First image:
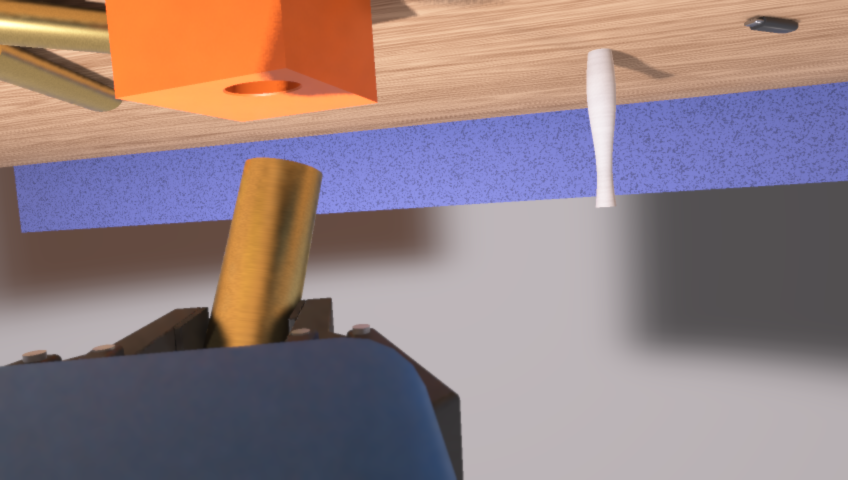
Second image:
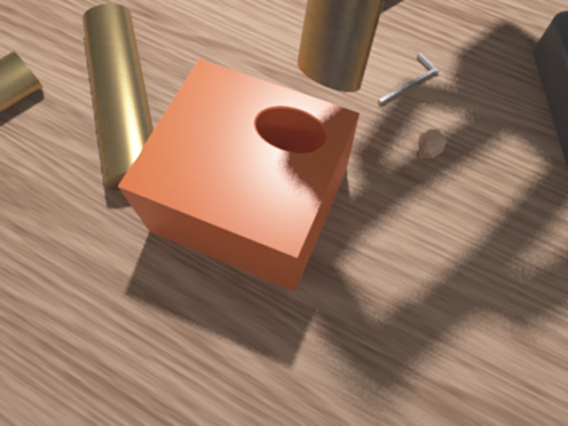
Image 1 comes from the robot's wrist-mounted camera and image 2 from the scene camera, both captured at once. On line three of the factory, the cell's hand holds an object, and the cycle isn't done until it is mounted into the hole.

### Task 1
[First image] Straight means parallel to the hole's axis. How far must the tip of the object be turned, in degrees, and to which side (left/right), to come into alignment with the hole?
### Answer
15 degrees, left
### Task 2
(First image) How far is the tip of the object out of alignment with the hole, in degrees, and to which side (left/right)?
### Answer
15 degrees, right
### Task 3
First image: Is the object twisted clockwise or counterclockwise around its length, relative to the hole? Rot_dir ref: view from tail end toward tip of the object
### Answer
clockwise
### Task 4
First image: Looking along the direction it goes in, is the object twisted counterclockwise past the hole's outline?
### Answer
No.
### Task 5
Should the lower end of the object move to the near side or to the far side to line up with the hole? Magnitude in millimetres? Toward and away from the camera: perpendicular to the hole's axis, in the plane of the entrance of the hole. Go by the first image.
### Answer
13.0 mm to the far side
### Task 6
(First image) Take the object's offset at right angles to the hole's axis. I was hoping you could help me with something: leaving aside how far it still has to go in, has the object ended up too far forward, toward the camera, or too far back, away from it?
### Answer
forward
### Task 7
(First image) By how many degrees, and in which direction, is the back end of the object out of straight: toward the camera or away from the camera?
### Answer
19°, toward the camera
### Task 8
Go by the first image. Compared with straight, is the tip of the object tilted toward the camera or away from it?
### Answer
The tip is tilted 19° away from the camera.
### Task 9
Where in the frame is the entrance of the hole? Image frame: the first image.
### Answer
(262, 88)
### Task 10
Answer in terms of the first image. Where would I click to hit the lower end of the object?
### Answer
(284, 169)
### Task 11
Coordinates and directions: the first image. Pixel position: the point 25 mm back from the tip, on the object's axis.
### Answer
(272, 230)
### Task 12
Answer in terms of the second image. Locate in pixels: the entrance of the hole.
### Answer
(290, 129)
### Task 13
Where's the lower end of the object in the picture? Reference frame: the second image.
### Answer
(328, 73)
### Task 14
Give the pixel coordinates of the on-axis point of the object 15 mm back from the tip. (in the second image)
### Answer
(336, 35)
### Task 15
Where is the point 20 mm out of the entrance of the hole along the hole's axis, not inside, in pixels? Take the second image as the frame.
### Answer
(291, 100)
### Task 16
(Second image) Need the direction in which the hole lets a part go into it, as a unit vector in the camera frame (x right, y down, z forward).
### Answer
[0.00, 0.41, 0.91]
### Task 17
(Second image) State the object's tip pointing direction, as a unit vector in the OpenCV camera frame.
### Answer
[-0.13, 0.72, 0.68]
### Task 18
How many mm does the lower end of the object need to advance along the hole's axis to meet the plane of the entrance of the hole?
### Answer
33.4 mm
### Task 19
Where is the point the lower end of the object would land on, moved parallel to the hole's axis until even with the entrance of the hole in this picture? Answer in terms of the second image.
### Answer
(322, 125)
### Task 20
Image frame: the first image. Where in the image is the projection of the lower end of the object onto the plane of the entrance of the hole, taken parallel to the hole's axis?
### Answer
(276, 80)
